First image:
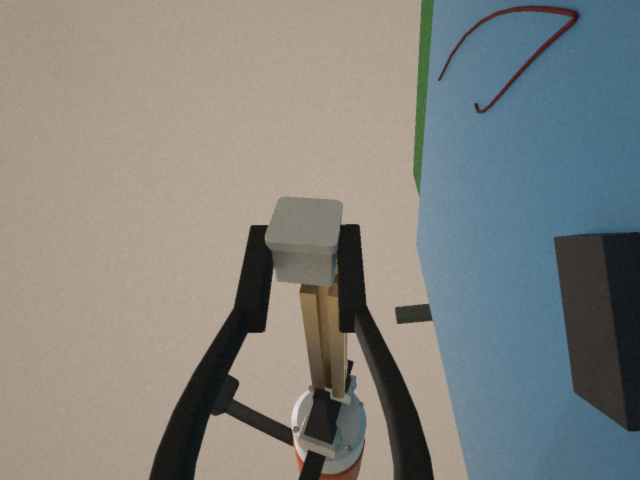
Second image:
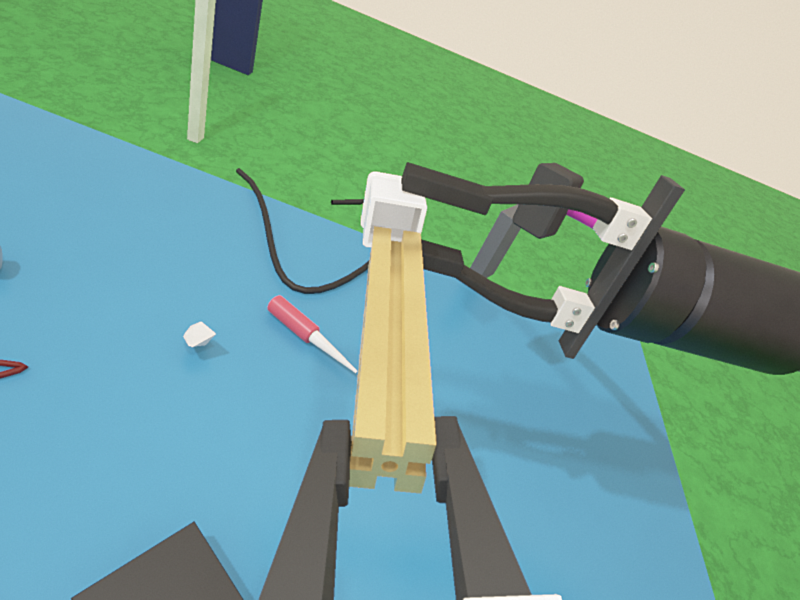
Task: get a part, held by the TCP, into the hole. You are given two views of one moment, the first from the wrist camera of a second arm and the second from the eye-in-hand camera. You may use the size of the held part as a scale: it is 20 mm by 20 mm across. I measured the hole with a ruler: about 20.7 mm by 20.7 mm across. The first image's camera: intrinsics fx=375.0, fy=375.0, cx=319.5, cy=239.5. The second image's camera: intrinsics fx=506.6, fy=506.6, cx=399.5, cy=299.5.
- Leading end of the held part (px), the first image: (325,277)
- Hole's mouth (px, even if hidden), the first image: (308,262)
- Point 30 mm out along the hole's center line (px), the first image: (310,303)
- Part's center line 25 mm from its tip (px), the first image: (326,308)
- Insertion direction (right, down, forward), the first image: [-0.02, -0.71, -0.70]
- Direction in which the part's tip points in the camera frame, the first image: [-0.04, -0.69, -0.72]
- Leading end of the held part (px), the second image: (393,249)
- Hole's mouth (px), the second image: (394,226)
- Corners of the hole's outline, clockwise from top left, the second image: (375,200), (422,208), (412,250), (367,243)
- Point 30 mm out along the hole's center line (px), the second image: (396,259)
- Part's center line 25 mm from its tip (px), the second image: (393,280)
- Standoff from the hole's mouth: 7.6 mm
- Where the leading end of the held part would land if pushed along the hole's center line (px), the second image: (393,241)
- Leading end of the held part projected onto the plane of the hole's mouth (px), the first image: (324,266)
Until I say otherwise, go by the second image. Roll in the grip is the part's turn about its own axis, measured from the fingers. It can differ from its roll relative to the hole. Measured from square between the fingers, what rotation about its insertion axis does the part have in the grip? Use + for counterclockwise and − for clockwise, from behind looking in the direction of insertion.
-9.4°
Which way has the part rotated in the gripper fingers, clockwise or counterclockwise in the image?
Clockwise
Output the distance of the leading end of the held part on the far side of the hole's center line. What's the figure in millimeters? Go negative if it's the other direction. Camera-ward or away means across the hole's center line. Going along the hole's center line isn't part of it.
7.6
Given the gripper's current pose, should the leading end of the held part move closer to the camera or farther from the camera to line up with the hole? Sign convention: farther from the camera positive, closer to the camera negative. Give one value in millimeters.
-7.6
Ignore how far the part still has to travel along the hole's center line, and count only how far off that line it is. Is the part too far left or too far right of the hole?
left
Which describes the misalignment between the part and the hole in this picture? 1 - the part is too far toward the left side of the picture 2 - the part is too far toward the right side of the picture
1
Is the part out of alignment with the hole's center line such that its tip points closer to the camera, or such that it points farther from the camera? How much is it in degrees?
0.6° closer
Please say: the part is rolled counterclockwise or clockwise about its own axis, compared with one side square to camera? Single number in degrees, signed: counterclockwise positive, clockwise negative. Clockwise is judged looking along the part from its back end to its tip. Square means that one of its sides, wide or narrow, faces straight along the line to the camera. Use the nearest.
-7.6
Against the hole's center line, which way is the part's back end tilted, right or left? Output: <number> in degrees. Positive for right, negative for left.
-2.1
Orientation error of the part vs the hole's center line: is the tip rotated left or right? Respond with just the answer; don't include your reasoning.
Right
